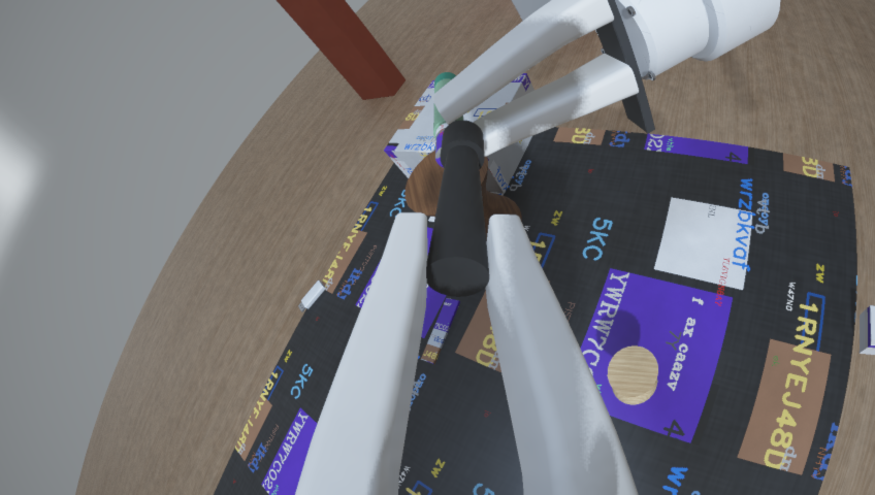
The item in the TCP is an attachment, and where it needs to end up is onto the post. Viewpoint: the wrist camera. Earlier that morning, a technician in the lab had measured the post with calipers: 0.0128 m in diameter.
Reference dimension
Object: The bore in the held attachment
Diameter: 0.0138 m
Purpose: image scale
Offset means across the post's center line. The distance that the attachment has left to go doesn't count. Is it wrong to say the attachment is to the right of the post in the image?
No

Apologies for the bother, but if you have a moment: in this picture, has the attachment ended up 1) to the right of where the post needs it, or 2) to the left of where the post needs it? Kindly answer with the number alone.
1

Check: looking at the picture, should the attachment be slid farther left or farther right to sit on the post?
Farther left

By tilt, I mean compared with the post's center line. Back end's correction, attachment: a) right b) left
a

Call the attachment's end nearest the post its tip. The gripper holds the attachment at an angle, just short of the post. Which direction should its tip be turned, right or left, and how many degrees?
Left, 4 degrees

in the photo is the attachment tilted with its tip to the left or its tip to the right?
right

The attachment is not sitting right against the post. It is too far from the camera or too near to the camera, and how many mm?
Too near to the camera, by 11 mm.

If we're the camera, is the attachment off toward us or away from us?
toward us

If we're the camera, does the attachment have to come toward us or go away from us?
away from us
